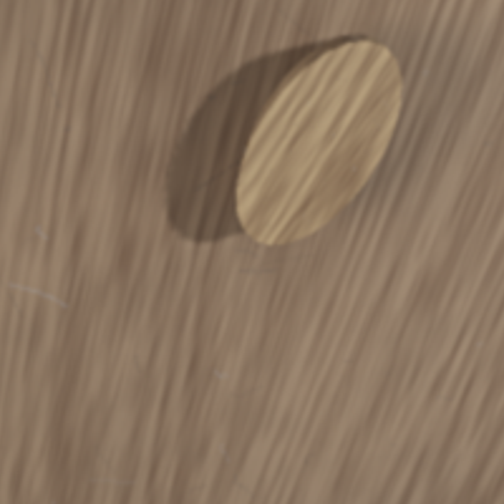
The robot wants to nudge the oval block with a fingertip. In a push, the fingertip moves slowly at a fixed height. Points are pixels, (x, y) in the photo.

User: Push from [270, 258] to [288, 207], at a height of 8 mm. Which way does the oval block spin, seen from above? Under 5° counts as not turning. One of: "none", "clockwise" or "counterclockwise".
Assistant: none
